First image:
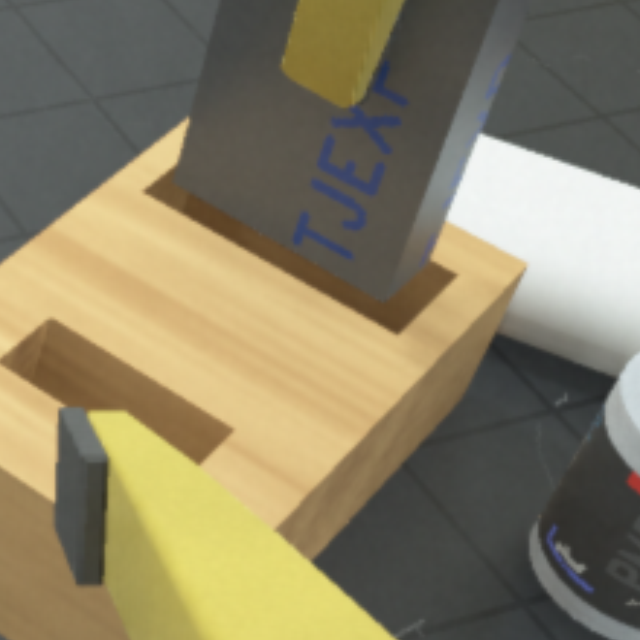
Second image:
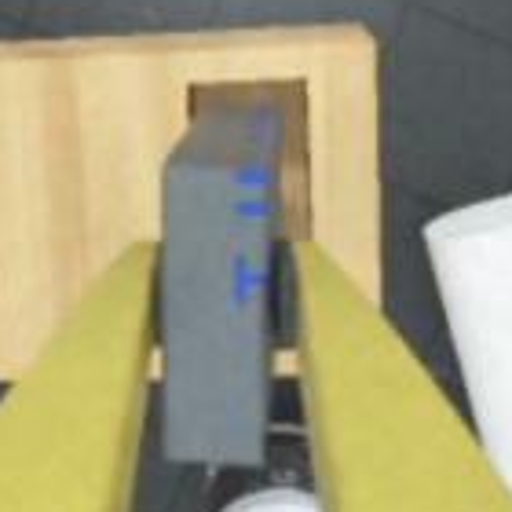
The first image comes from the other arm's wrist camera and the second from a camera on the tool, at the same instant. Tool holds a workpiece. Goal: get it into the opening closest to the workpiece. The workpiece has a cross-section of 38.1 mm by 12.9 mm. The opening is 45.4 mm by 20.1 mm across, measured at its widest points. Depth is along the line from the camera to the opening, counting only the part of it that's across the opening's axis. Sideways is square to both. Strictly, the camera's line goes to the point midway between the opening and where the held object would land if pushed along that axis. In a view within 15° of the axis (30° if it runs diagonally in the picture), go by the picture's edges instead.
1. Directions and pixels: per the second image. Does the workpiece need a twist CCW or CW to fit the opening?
It needs a 3° twist CCW.

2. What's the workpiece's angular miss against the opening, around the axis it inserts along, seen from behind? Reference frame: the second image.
3 degrees clockwise

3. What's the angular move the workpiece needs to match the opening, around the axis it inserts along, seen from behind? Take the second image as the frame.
3 degrees counterclockwise

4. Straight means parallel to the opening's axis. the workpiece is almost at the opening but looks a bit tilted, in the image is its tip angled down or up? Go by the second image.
its tip is angled down.

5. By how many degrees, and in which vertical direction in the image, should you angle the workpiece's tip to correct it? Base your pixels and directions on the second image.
2° up

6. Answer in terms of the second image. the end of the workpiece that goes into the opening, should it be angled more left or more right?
left

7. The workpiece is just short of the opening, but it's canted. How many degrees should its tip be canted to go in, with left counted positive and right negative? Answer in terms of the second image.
+3°

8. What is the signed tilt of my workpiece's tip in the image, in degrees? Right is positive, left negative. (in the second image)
3°

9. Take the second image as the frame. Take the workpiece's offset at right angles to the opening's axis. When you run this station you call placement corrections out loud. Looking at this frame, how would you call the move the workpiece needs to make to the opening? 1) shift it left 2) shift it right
2

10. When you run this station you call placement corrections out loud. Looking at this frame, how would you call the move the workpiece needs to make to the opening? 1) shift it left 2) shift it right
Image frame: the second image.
2

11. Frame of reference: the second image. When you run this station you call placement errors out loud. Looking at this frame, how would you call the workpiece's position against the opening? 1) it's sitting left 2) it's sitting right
1
